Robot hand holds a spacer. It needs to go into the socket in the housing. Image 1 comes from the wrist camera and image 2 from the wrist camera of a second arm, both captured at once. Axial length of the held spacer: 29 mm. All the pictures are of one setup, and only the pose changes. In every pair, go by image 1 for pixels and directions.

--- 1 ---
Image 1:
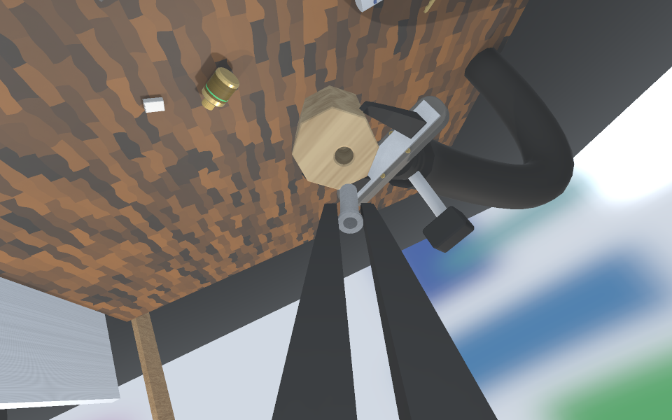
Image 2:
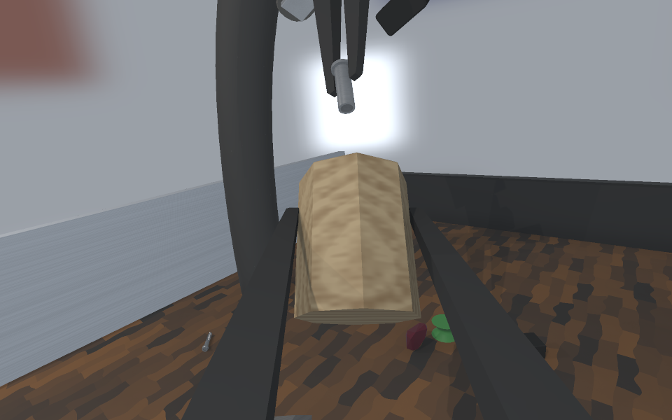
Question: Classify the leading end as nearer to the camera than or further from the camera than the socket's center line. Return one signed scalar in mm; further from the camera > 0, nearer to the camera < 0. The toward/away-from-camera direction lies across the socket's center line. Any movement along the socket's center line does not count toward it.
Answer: 4
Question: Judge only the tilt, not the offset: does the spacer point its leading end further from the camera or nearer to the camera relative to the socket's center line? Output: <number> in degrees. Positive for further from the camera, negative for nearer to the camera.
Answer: -3
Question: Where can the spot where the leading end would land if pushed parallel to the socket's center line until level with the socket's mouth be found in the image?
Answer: (343, 163)

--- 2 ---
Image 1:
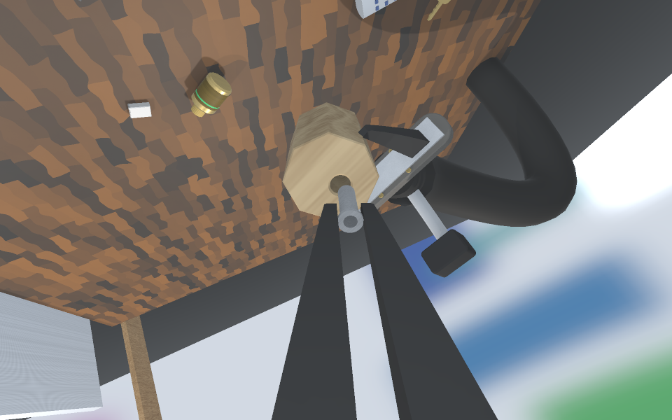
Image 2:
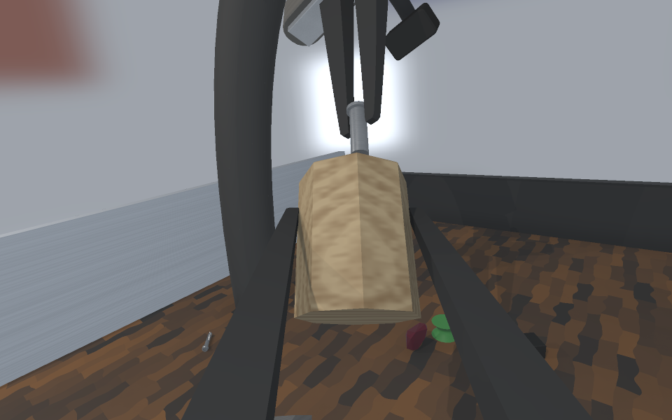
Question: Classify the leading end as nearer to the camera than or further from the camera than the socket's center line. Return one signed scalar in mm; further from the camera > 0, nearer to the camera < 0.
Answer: -1
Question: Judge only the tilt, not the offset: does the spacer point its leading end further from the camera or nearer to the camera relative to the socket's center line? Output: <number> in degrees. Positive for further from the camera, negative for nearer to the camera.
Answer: 0
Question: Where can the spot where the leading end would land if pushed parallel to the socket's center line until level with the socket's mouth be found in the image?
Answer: (345, 183)

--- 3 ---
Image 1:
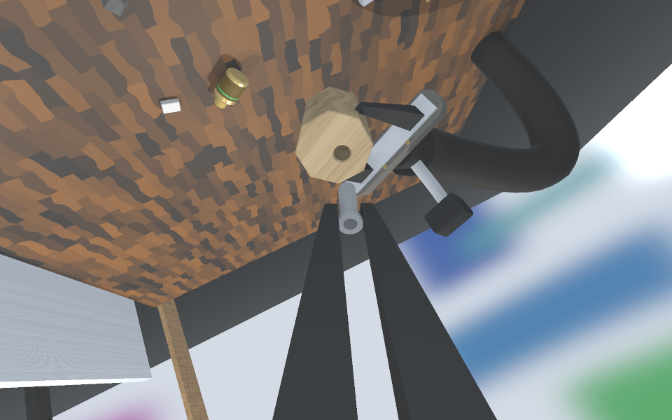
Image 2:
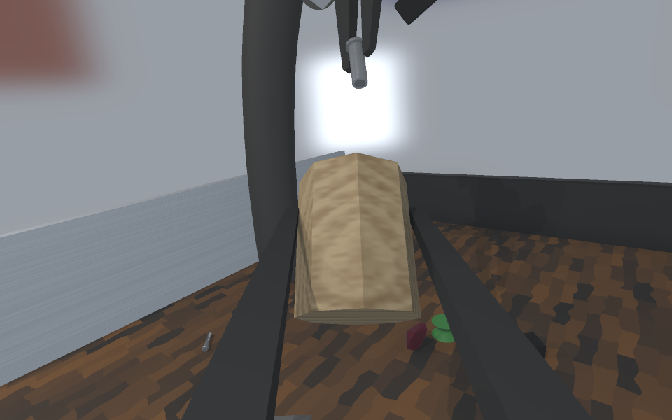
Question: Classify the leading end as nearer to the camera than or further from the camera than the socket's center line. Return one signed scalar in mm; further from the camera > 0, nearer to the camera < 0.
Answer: -6
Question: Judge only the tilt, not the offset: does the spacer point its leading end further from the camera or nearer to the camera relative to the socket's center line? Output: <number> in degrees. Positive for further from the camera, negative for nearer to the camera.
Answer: -5
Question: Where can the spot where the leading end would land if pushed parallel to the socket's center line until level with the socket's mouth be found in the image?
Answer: (343, 145)

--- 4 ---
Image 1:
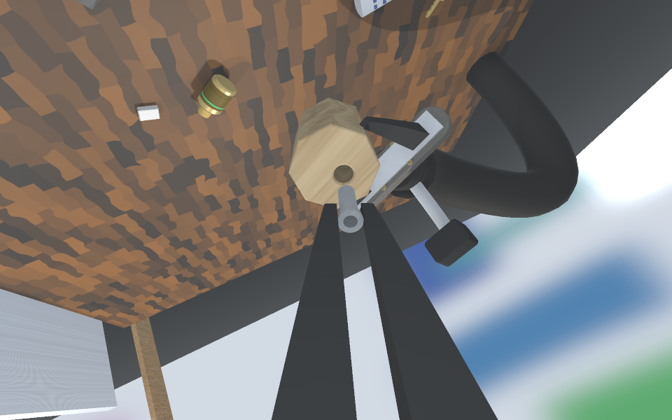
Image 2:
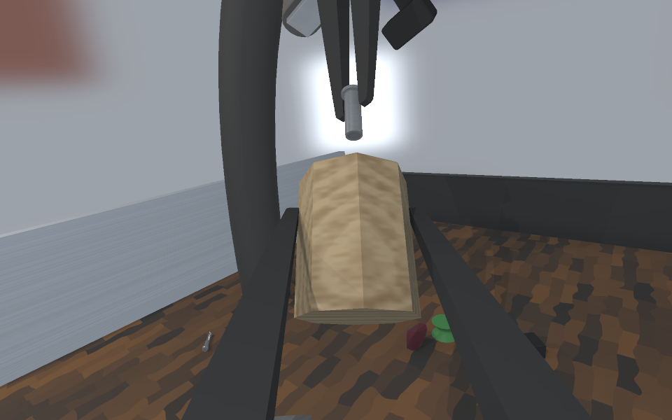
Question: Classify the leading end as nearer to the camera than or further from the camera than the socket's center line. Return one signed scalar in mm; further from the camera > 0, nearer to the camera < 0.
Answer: 0
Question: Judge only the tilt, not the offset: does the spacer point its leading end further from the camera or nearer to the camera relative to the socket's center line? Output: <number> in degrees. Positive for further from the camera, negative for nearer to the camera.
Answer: 0
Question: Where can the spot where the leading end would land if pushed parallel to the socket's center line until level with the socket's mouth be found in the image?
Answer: (343, 174)

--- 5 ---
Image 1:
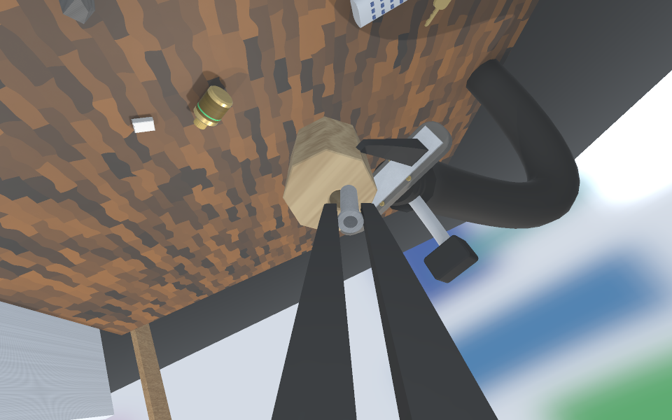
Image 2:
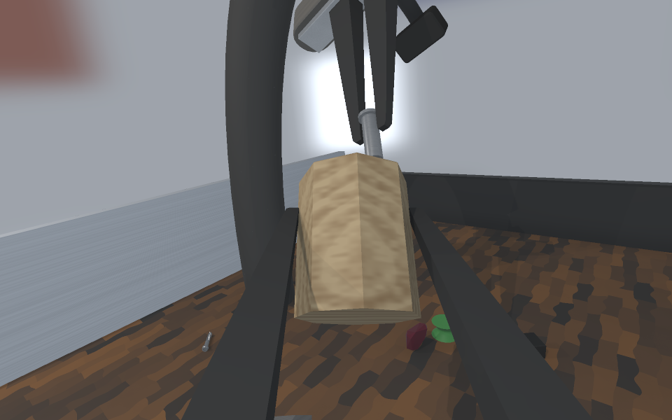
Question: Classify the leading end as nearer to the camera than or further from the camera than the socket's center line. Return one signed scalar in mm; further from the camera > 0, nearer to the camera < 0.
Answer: -10
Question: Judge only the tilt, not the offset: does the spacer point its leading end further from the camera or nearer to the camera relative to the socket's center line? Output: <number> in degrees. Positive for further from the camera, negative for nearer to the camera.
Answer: -1
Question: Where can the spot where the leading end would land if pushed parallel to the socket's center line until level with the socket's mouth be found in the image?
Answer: (347, 183)
